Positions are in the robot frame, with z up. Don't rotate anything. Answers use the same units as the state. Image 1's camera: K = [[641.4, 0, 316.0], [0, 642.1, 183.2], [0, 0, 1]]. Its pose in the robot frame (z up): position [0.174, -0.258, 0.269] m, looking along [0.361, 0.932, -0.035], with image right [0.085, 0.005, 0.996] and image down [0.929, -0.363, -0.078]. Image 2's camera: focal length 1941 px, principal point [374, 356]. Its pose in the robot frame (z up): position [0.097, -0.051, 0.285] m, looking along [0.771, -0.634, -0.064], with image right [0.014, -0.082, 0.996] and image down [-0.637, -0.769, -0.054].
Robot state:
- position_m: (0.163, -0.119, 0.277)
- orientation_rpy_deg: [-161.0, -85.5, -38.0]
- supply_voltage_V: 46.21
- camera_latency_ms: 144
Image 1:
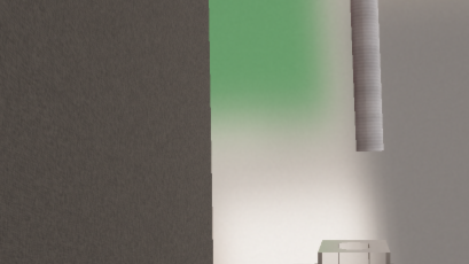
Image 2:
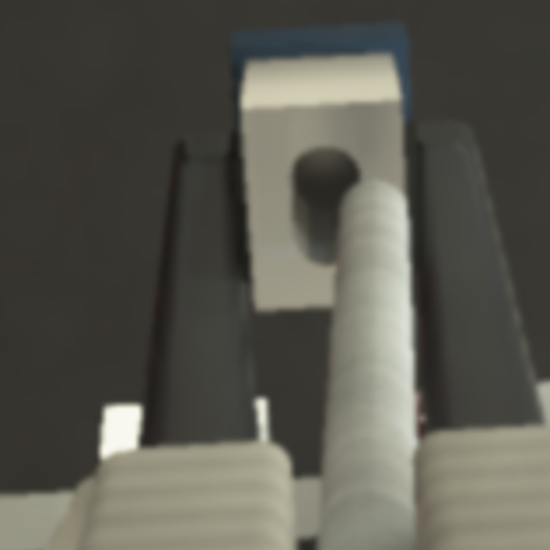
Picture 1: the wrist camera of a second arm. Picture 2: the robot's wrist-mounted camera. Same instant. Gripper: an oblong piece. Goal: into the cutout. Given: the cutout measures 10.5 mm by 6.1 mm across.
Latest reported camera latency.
144 ms
